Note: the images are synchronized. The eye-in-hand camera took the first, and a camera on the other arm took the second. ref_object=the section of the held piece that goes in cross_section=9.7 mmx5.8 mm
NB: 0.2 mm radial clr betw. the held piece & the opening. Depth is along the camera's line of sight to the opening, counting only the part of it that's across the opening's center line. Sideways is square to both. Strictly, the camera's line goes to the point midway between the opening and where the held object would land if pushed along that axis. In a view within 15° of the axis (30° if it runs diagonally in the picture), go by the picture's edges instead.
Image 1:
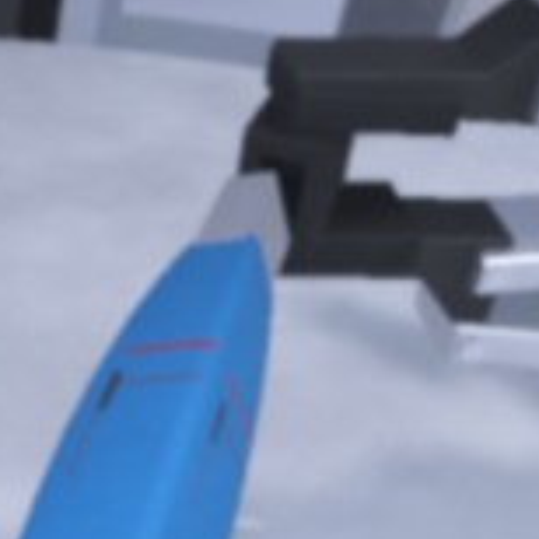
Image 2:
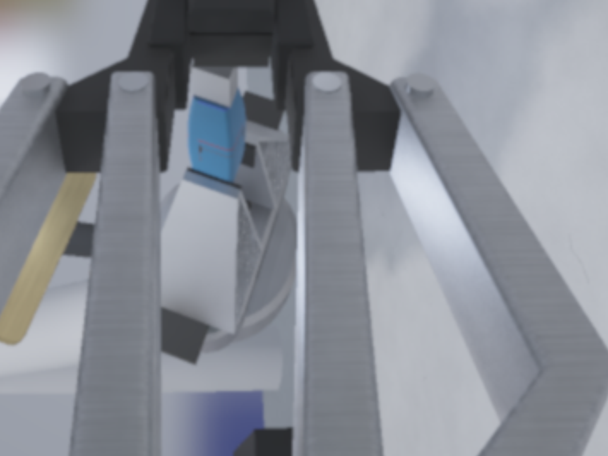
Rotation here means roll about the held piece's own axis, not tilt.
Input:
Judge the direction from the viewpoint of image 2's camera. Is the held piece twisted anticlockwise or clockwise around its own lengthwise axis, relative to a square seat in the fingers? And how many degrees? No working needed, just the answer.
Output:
0 deg
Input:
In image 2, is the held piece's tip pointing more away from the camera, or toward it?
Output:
Toward
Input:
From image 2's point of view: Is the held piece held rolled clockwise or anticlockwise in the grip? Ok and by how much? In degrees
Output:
0 deg
